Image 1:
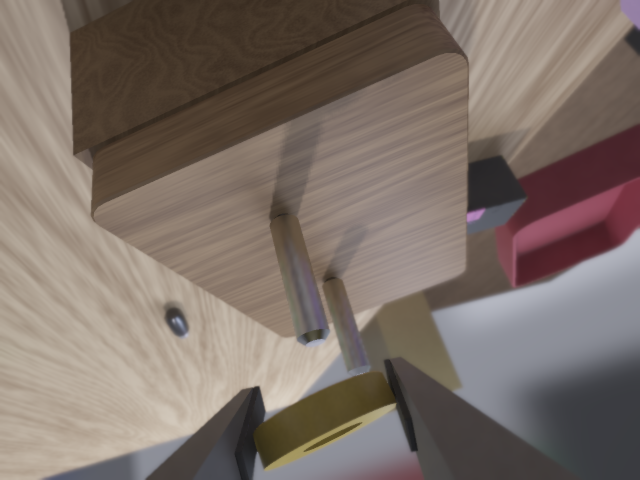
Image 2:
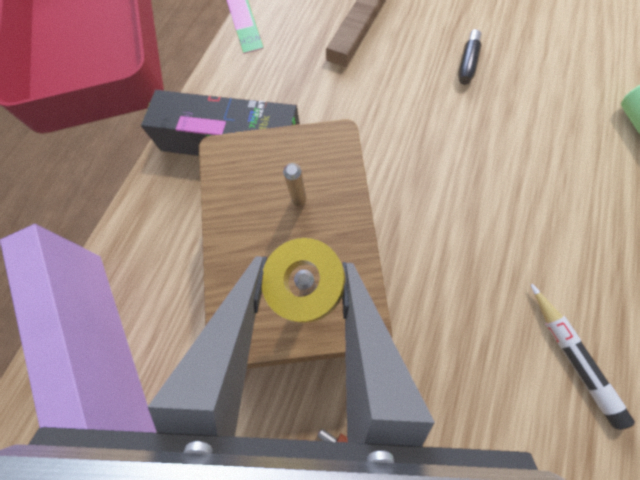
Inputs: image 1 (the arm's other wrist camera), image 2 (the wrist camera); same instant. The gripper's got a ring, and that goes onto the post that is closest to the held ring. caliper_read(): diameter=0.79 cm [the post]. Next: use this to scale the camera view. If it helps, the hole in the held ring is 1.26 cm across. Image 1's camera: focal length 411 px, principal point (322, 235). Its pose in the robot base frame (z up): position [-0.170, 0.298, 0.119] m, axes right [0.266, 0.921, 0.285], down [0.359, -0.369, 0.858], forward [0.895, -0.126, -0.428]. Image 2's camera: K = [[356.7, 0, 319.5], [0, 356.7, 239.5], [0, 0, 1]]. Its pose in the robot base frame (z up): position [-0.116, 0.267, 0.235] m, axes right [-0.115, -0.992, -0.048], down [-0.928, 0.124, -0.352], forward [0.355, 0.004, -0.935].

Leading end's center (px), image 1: (319, 403)
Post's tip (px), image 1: (315, 343)
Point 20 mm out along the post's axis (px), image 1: (340, 438)
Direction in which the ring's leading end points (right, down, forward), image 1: [-0.41, -0.78, 0.47]
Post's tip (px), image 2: (303, 278)
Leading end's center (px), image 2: (305, 281)
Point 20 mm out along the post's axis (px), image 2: (298, 269)
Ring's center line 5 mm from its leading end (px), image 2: (302, 279)
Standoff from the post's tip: 13 mm
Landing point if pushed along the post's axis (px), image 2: (308, 286)
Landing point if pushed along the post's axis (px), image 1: (304, 342)

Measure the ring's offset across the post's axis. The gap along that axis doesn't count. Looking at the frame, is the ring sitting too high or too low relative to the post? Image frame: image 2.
Too low

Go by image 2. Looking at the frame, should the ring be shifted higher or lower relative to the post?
Higher

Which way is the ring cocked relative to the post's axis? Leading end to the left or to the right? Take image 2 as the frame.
Right

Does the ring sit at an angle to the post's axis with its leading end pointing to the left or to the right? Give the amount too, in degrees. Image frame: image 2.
Right, 9°

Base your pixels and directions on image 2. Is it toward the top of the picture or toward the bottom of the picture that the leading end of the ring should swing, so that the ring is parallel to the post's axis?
Up

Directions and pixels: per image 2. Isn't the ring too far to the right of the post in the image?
Yes
